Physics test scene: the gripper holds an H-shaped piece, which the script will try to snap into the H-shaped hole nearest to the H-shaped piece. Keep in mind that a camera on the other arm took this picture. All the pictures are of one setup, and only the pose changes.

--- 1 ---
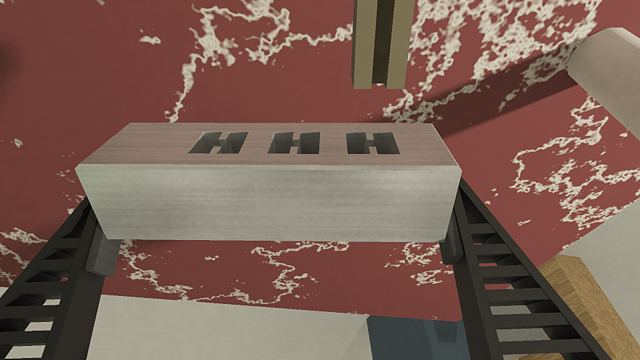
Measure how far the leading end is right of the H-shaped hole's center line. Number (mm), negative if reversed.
-0.1
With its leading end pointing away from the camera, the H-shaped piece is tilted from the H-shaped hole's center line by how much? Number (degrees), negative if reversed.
0
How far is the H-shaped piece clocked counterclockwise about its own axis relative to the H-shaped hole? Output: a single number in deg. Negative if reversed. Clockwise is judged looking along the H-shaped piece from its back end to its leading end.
0
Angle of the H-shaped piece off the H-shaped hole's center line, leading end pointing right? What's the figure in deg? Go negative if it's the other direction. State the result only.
0
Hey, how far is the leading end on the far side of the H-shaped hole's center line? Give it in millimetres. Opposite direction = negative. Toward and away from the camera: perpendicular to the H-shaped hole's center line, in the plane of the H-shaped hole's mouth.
0.5
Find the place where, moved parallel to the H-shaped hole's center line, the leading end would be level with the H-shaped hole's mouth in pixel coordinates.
(371, 141)

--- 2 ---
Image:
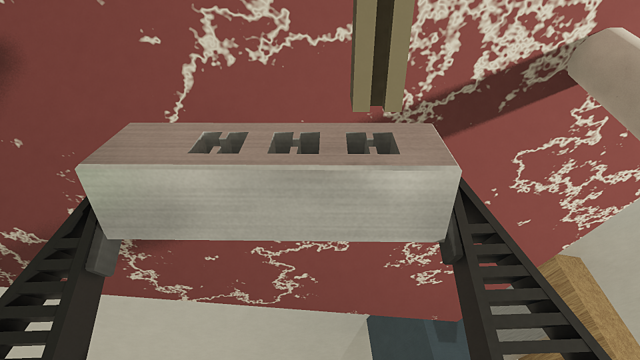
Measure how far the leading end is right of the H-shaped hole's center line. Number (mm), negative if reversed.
0.0
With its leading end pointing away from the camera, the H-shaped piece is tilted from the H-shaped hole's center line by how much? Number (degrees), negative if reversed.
-1
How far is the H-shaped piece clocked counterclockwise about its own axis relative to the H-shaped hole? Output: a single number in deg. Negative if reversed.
0
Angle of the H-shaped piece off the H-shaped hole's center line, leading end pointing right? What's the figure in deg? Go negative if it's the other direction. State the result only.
0
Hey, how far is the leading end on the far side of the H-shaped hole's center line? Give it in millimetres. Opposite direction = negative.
0.0
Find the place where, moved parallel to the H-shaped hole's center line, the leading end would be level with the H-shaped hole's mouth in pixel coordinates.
(371, 142)

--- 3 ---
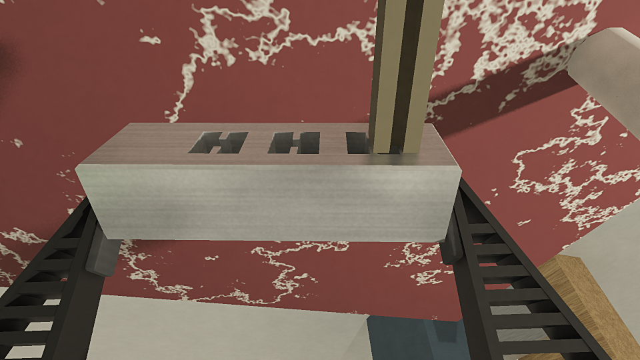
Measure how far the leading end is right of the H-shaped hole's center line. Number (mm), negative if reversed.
4.3
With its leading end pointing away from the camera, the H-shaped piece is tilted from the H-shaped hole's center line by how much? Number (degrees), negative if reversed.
0
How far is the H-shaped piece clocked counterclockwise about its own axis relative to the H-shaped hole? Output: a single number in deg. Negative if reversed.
1
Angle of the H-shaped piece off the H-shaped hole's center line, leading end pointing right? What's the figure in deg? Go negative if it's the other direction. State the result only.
0
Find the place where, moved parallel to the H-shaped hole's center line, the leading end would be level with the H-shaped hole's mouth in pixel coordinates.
(392, 143)
